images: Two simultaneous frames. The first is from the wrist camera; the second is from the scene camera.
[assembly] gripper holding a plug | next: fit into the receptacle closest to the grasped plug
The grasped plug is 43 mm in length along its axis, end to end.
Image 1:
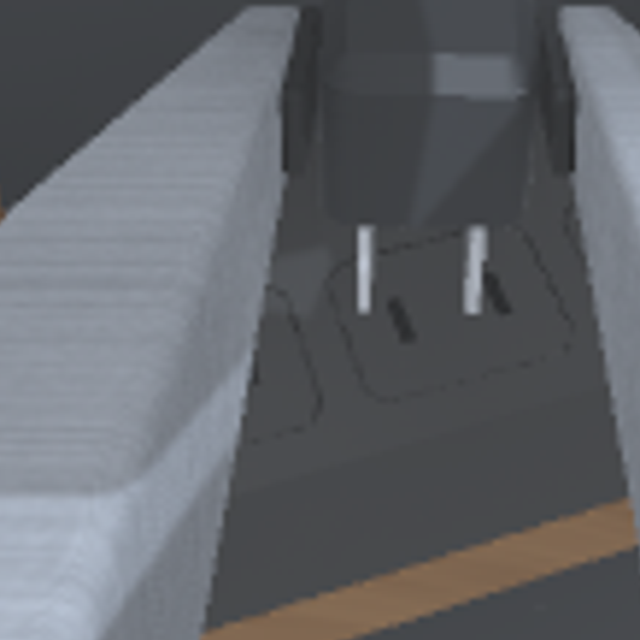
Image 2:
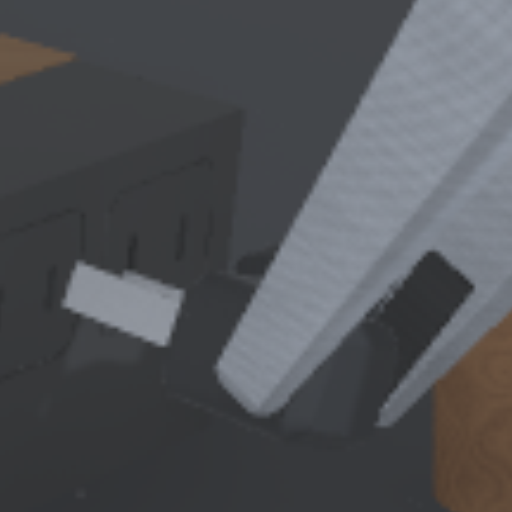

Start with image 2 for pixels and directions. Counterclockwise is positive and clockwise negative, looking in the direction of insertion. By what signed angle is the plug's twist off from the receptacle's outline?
-18.9°

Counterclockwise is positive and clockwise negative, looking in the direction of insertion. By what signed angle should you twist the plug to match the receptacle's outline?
+18.9°

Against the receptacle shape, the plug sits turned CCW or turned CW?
CW

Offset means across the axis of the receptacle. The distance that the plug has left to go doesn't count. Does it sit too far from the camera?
Yes.

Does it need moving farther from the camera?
No.

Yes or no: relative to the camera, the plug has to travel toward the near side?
Yes

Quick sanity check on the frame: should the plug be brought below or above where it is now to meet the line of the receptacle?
Below

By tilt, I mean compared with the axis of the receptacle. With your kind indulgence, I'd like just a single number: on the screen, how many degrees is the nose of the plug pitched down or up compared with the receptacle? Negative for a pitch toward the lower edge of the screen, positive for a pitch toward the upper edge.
+3.1°

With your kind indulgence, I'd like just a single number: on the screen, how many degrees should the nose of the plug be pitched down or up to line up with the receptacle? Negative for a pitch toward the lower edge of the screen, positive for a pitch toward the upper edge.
-3.1°

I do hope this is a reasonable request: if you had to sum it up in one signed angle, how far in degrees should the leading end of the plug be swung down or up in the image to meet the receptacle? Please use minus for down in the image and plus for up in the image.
-3.1°
